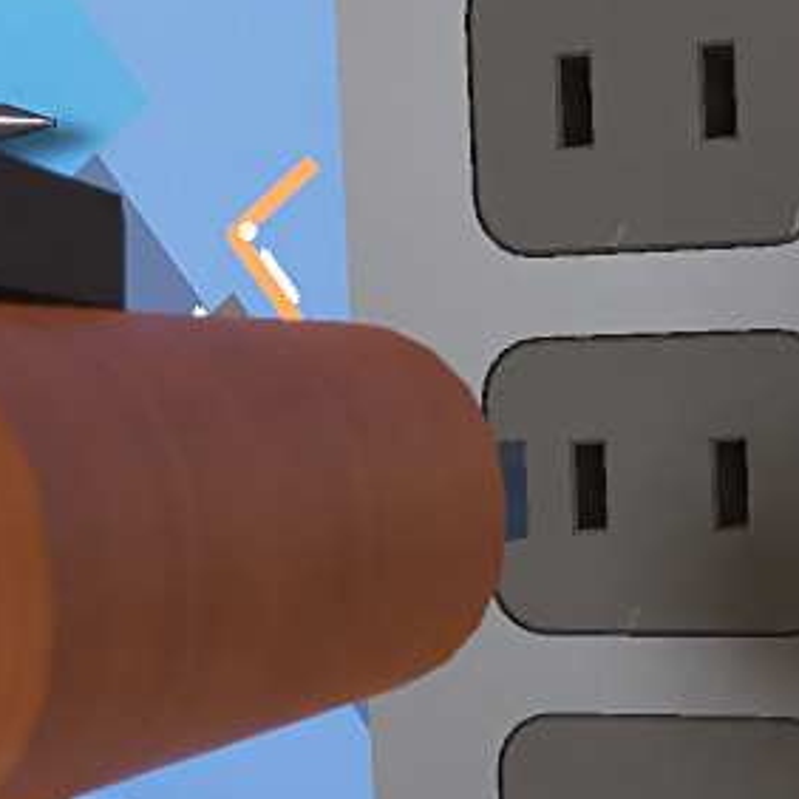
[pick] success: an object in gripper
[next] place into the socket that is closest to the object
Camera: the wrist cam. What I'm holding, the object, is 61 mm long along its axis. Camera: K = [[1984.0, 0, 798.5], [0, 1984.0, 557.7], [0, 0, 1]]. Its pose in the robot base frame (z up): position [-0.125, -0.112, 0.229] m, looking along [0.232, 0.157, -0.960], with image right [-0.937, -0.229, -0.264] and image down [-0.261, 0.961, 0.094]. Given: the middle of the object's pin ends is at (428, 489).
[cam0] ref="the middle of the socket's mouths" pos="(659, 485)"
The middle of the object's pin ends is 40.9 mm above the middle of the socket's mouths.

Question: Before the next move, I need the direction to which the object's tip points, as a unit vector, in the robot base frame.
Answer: [0.00, 0.00, -1.00]
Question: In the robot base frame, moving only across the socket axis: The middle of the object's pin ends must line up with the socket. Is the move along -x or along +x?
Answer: -x
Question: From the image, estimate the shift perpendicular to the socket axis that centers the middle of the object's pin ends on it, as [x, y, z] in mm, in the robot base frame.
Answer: [-2.1, 1.7, 0.0]
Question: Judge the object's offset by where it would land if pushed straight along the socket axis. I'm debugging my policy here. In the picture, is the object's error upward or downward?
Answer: Upward
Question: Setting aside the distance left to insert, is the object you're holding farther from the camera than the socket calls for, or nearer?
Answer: Farther
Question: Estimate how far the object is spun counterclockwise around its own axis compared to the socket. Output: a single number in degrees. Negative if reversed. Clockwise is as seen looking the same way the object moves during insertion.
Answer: 0.0
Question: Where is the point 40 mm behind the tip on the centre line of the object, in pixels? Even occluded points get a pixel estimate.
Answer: (42, 540)
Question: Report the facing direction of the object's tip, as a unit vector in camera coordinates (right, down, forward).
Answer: [0.26, -0.09, 0.96]
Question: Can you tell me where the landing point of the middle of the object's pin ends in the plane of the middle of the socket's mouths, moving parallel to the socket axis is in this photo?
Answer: (641, 460)
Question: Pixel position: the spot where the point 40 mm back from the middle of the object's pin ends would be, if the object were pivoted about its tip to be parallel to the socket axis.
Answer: (42, 542)
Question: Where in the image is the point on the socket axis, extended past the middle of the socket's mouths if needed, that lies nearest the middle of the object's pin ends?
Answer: (451, 523)
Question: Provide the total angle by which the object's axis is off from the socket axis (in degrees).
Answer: 0.1°
